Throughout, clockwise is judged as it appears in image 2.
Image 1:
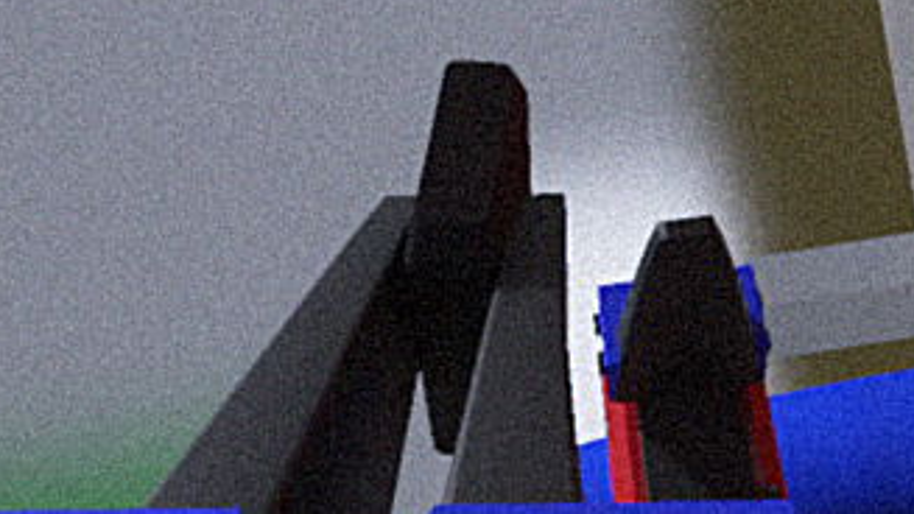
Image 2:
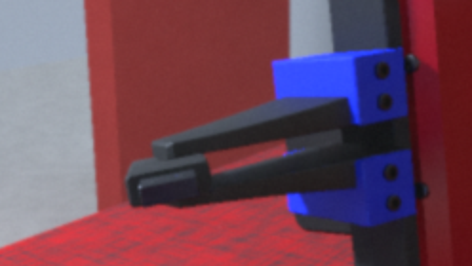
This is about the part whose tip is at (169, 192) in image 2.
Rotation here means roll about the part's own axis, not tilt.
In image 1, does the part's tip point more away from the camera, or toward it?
away
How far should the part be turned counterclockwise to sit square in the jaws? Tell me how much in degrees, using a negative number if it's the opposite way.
-4
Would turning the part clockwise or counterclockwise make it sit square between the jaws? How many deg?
clockwise, 4°
